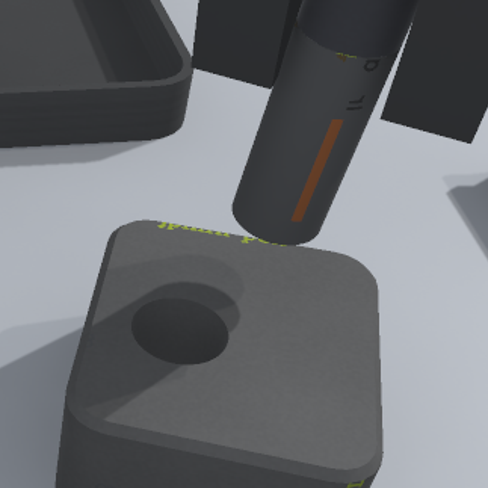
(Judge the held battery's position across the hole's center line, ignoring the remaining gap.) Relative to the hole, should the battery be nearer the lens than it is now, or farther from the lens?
Nearer

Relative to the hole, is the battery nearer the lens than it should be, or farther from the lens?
Farther

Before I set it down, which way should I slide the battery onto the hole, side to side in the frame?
Left

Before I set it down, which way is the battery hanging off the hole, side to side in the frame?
Right

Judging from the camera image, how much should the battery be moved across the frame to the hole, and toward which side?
10.0 mm toward the left

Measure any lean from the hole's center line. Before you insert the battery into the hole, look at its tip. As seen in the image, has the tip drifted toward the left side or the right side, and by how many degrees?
The left side, 4 degrees

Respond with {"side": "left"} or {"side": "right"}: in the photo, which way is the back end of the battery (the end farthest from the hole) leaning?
{"side": "right"}
